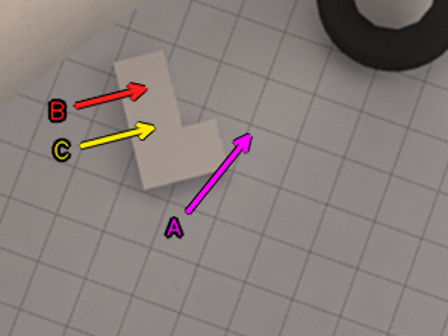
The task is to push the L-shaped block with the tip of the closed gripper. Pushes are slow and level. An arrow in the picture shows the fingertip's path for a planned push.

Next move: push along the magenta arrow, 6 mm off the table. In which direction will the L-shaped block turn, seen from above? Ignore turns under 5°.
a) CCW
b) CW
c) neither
a

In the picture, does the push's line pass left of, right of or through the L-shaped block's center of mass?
Right of it

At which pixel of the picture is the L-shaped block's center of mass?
(165, 126)

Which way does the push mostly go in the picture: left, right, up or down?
up

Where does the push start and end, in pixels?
From (188, 211) to (248, 137)
